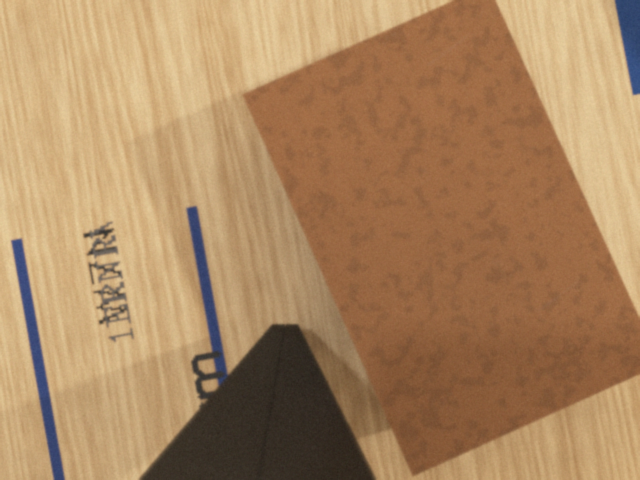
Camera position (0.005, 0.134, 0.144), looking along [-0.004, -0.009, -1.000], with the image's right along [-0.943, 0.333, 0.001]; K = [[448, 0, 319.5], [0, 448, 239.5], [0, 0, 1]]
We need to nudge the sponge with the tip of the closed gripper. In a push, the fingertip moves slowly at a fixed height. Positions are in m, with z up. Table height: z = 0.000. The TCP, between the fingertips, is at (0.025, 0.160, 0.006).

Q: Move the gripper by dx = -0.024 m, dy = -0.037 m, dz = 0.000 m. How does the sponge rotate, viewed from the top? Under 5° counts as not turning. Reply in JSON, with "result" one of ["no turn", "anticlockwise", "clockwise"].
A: {"result": "clockwise"}

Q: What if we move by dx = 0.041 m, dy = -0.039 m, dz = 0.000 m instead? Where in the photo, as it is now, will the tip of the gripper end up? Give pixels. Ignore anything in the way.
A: (116, 269)

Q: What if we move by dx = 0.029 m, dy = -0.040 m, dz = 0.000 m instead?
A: (154, 253)
